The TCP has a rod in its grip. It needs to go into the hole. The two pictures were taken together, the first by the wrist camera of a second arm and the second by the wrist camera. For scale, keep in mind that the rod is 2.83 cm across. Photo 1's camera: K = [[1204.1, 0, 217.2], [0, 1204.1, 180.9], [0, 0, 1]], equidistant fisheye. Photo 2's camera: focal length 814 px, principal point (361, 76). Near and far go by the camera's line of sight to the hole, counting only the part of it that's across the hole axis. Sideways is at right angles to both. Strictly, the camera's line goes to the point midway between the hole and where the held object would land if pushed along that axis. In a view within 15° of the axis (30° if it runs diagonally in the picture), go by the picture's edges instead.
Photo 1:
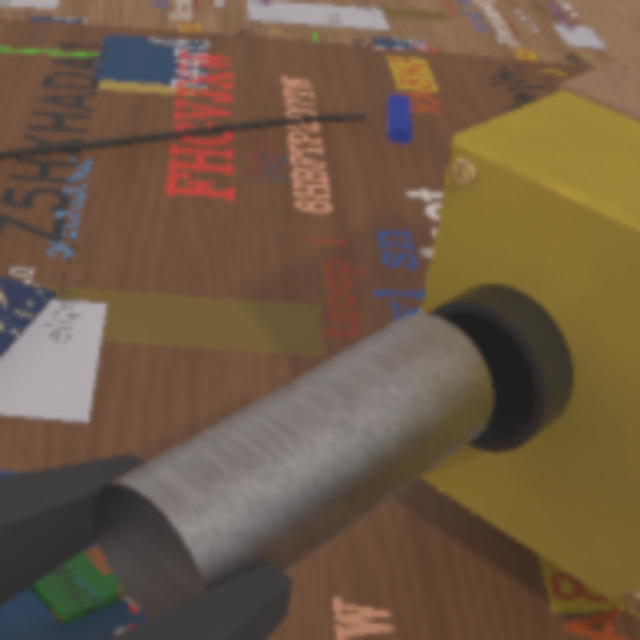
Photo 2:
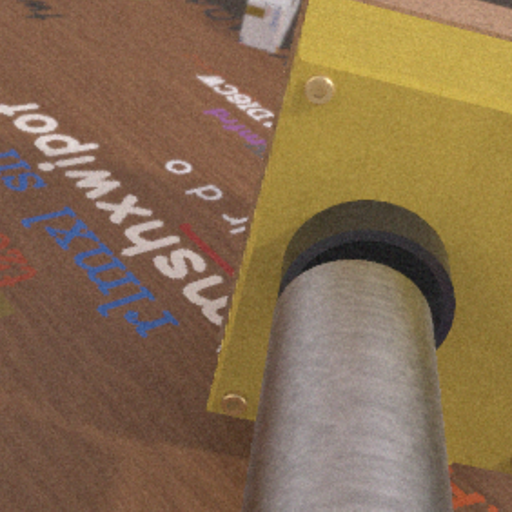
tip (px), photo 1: (435, 378)
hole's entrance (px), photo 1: (476, 378)
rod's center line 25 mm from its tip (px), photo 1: (353, 432)
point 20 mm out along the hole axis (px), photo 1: (416, 417)
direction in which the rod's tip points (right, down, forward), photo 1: [0.73, -0.29, 0.62]
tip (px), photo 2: (352, 326)
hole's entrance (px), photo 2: (366, 307)
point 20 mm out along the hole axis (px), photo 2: (367, 381)
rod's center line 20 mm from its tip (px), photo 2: (349, 413)
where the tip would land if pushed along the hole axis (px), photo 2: (352, 291)
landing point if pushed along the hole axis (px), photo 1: (466, 359)
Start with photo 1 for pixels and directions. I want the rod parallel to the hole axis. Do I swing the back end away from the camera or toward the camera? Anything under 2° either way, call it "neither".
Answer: neither
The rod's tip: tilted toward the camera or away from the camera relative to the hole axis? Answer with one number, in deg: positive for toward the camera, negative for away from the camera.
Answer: 1
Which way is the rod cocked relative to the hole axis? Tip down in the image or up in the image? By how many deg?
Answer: 1° up
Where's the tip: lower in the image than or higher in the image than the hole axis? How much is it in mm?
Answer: 4 mm higher
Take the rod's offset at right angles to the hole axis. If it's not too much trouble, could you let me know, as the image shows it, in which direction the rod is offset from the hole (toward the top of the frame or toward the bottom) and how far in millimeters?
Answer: Toward the top of the frame, 4 mm
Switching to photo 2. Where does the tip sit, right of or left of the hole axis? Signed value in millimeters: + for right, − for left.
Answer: -3
